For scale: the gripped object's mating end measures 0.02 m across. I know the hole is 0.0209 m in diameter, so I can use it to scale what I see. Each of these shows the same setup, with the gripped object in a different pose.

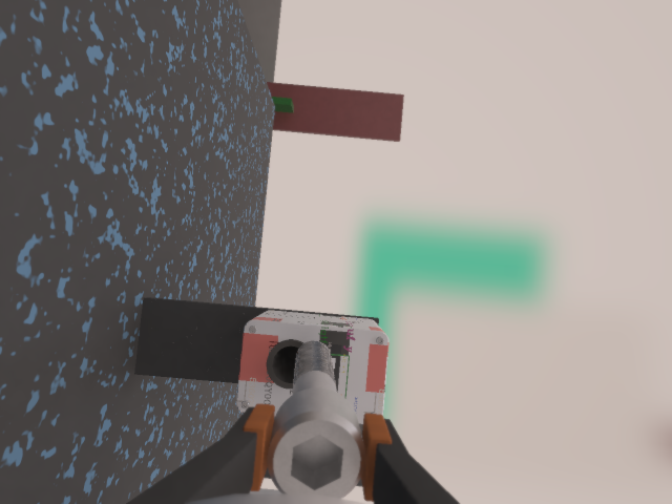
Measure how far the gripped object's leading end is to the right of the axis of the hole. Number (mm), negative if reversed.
13
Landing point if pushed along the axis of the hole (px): (313, 355)
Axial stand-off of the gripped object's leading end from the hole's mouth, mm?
Unclear when looking along the axis: roughly 0 to 16 mm. A side view would help.

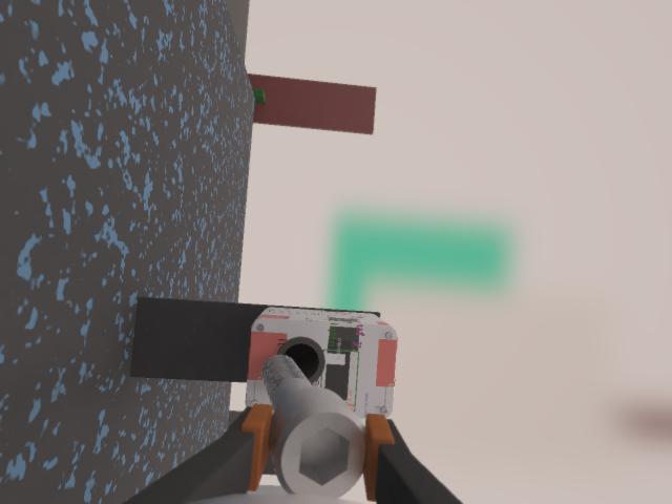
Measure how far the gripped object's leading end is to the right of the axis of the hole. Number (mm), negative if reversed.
-12
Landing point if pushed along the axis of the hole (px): (279, 370)
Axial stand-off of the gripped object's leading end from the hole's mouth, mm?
Unclear when looking along the axis: roughly 0 to 14 mm. A side view would help.

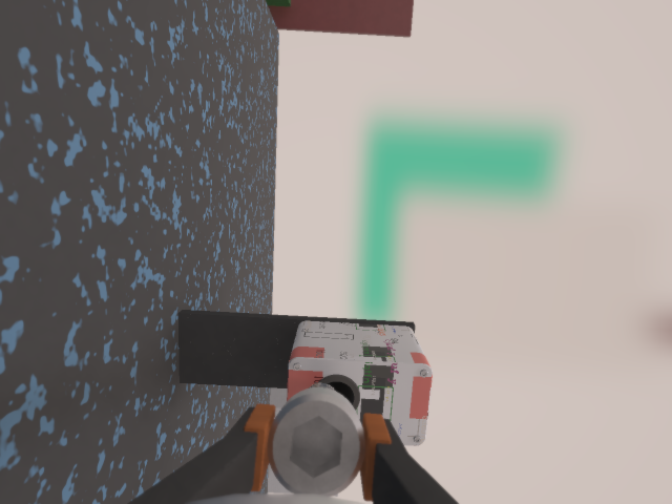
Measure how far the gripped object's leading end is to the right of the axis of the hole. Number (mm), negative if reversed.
-9
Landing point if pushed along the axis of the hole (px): (321, 391)
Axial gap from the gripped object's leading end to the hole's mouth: 10 mm

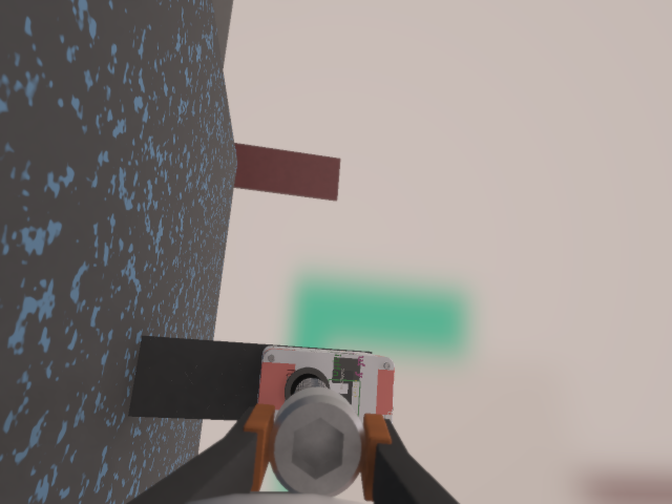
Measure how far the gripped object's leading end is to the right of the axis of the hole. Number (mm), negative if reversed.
0
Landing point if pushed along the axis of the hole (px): (307, 390)
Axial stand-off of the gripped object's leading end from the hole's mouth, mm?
Unclear when looking along the axis: roughly 7 to 33 mm. A side view would help.

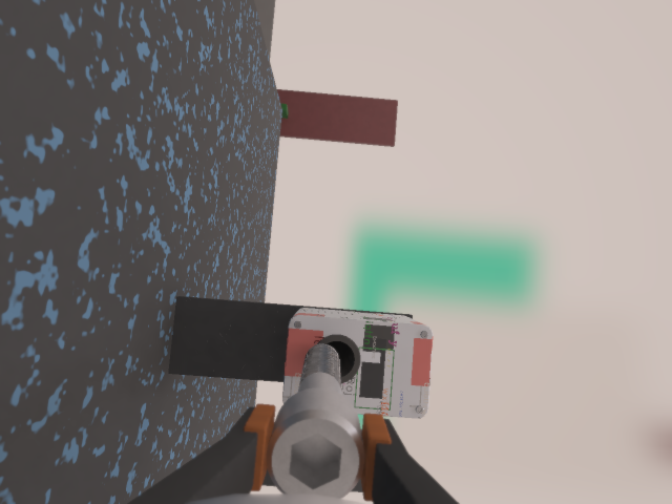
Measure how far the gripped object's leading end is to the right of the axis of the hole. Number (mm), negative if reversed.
-8
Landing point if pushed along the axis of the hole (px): (321, 359)
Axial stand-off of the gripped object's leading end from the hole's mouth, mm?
Unclear when looking along the axis: roughly 0 to 15 mm. A side view would help.
